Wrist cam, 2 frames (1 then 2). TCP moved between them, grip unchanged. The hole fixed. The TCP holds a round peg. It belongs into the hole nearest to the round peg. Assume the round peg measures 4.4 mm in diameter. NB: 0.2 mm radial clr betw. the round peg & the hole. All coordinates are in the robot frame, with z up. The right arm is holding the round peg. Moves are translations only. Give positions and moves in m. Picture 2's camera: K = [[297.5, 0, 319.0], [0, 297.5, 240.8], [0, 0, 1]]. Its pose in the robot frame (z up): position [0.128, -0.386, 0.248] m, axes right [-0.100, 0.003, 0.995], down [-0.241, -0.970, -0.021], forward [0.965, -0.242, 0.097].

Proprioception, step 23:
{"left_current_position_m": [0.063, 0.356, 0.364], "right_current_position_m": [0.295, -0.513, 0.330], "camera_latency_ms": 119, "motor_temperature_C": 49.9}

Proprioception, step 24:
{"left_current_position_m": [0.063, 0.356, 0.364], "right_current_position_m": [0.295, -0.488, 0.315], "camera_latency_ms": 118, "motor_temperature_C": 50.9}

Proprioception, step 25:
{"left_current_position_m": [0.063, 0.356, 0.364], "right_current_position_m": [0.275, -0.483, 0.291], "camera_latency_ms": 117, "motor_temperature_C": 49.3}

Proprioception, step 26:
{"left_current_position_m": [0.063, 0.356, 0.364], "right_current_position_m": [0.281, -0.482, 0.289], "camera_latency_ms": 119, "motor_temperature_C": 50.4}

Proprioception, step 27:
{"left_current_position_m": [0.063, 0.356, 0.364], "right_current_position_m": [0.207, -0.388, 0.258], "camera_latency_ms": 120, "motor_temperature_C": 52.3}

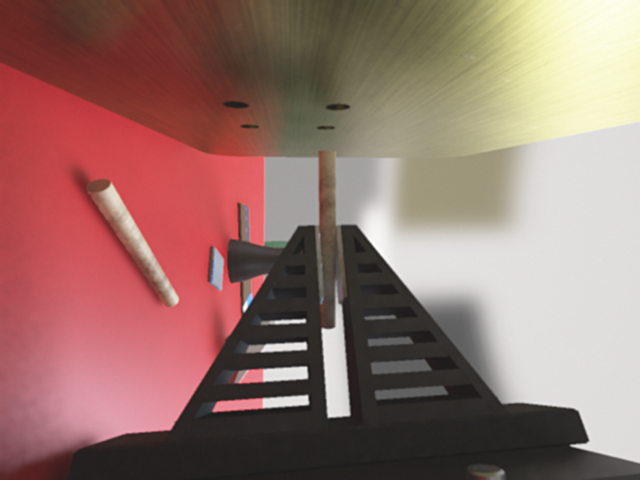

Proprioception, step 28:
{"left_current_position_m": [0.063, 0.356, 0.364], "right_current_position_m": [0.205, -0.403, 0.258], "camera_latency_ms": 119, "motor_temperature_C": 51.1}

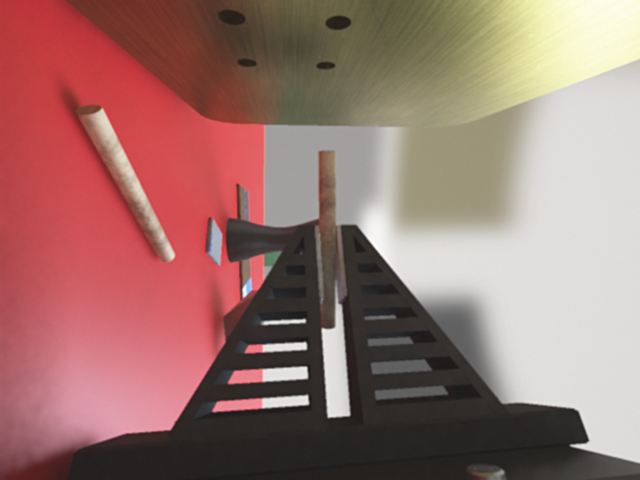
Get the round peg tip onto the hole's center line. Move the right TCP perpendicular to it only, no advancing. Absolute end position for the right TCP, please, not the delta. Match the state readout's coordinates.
[0.207, -0.403, 0.258]
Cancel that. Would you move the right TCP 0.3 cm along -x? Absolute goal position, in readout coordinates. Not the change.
[0.202, -0.403, 0.258]
